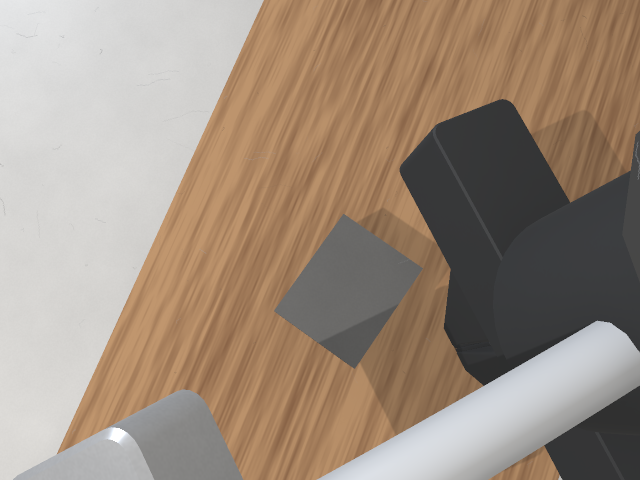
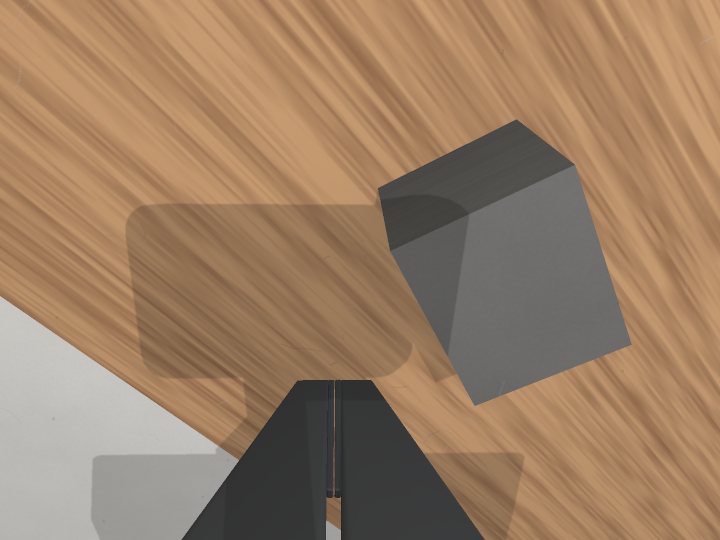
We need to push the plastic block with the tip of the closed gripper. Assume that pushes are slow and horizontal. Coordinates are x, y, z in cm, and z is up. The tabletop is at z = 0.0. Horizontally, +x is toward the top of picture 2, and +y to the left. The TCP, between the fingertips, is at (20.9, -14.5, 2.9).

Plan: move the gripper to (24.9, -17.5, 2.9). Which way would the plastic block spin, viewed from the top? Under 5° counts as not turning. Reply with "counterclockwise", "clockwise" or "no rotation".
clockwise

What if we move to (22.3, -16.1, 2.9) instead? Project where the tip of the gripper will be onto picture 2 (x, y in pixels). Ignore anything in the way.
(399, 338)

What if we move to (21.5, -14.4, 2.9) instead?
(330, 365)

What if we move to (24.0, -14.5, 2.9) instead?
(331, 280)
